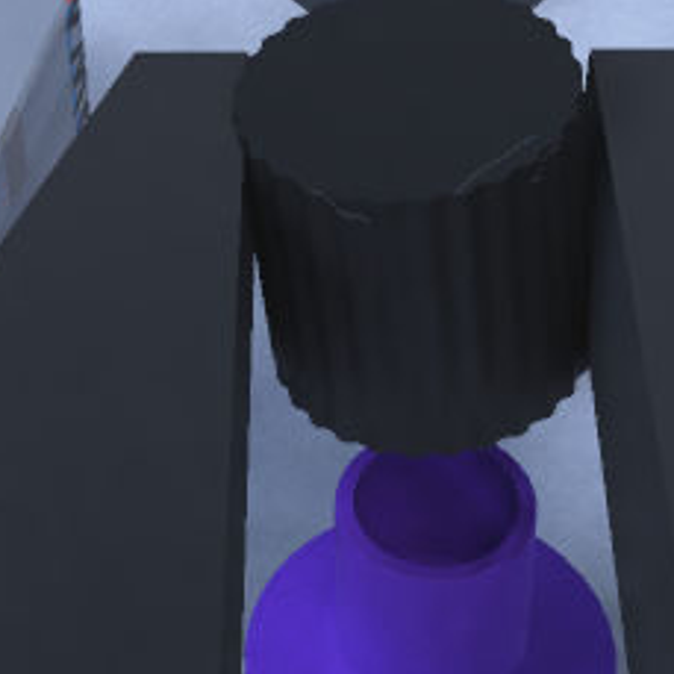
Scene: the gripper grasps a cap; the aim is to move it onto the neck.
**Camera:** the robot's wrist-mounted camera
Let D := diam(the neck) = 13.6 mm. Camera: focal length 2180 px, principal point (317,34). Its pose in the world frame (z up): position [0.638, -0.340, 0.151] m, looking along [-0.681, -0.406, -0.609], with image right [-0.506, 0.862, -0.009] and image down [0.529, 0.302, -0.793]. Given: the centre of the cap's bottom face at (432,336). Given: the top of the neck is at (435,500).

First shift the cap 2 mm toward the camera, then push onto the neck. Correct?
No. Swing the cap's top 5.7° right, pivoting on its bottom. Then make that move, and slide it straight on.
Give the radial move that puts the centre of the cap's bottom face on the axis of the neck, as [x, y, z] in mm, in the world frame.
[1.6, 1.4, 0.0]
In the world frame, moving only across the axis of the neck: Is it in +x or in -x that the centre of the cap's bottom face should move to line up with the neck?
+x
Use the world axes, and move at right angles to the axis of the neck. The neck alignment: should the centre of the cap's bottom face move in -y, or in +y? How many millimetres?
+y, 1 mm
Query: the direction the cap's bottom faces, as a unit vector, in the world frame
[-0.04, 0.09, -1.00]
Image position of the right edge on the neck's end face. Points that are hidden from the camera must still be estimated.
(537,505)
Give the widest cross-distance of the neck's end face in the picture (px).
202 px
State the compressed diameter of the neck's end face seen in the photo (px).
157 px
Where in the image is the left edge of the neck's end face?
(335,495)
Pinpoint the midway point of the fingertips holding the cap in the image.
(416,143)
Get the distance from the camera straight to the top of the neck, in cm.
15.0 cm
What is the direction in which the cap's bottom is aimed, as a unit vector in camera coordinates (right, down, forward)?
[0.11, 0.80, 0.59]
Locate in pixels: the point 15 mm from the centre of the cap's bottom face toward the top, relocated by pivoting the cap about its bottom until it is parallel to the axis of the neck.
(438,158)
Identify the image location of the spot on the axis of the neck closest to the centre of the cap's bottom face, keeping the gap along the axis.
(441,359)
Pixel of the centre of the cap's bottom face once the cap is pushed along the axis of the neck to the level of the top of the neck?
(427,476)
